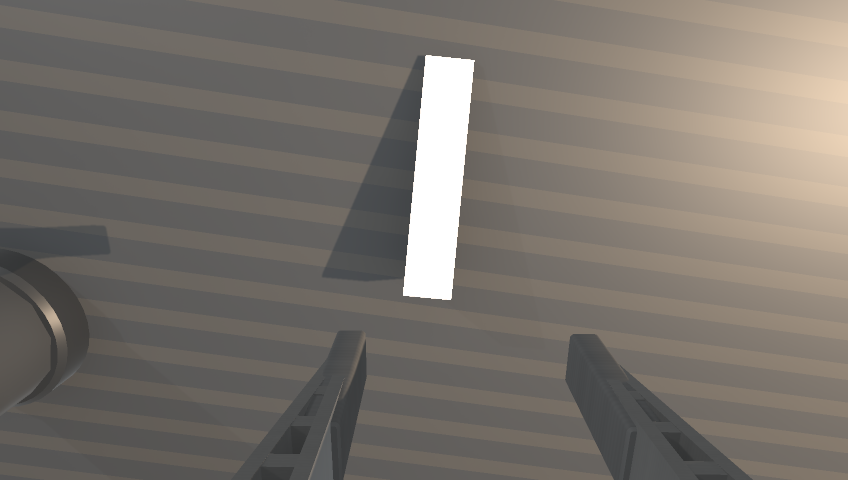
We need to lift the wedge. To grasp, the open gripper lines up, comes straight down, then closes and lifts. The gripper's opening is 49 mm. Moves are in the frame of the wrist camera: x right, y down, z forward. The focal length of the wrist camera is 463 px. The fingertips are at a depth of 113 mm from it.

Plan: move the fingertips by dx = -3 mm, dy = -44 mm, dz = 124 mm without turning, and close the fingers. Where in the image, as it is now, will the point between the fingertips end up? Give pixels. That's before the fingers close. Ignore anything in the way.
(439, 209)

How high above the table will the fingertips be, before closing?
8 mm

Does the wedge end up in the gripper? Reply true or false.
true
